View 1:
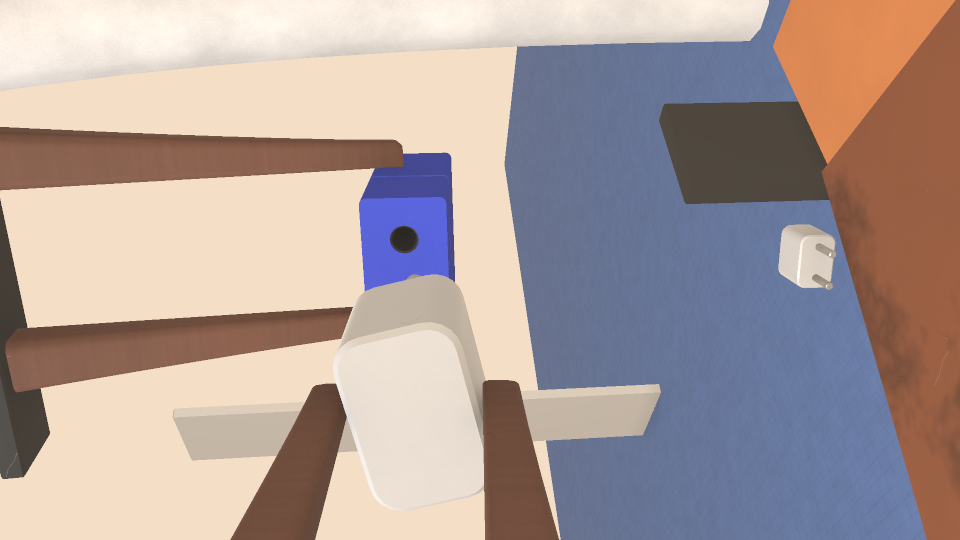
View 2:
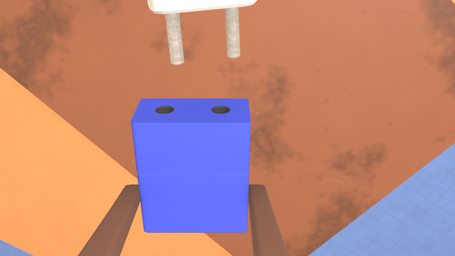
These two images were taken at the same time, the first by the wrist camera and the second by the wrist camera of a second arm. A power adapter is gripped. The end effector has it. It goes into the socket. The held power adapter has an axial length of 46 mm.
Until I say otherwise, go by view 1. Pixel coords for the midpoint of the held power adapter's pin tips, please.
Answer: (427, 324)
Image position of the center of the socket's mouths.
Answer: (406, 278)
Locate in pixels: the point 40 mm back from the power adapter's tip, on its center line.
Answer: (416, 406)
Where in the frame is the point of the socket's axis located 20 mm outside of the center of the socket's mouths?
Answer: (399, 312)
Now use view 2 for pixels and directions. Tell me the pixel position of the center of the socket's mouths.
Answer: (192, 109)
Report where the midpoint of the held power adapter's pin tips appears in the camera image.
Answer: (206, 60)
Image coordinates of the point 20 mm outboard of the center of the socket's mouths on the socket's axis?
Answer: (190, 52)
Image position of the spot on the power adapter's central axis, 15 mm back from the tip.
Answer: (202, 14)
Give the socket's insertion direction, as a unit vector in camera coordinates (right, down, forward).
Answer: [0.00, 0.89, 0.46]
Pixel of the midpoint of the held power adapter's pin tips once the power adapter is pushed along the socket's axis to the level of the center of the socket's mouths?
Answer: (207, 103)
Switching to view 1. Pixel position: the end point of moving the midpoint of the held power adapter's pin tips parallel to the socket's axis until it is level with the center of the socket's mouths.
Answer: (430, 297)
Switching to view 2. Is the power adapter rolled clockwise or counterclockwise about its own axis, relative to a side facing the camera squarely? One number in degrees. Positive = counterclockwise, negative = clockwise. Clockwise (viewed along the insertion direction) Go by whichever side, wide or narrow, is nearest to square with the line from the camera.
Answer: 8.6
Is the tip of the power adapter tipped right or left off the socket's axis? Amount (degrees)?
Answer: Right, 2.9°
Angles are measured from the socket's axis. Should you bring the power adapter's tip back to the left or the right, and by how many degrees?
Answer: The left, 2.9°
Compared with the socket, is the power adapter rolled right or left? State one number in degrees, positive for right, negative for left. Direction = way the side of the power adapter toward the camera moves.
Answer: 12.6
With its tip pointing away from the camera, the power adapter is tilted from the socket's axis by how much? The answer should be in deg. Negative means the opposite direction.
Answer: -0.7
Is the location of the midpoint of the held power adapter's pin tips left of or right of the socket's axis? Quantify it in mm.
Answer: Right, 5.0 mm
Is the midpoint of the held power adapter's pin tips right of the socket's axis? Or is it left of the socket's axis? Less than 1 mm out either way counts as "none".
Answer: Right
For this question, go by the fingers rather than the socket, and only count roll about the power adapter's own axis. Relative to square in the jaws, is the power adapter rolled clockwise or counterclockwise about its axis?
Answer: Counterclockwise
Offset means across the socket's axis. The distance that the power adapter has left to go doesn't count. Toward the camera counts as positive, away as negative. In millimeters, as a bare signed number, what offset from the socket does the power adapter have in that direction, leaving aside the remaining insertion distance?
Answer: -5.0
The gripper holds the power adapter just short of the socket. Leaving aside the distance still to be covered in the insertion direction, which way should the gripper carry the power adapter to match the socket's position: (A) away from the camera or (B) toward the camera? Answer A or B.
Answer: B
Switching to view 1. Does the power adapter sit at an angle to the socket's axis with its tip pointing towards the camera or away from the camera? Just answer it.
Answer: Away
